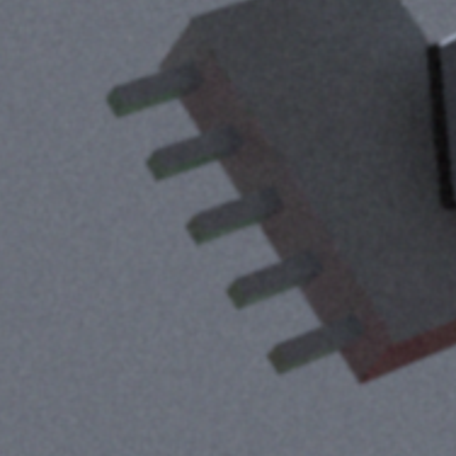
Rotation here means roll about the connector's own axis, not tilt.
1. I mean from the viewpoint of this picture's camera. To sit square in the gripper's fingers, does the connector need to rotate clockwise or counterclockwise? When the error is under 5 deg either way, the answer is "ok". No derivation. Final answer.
clockwise
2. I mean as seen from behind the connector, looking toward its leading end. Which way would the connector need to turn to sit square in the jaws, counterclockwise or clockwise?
counterclockwise
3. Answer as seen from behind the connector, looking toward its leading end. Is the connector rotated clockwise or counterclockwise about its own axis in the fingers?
clockwise
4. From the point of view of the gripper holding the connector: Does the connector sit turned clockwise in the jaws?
yes
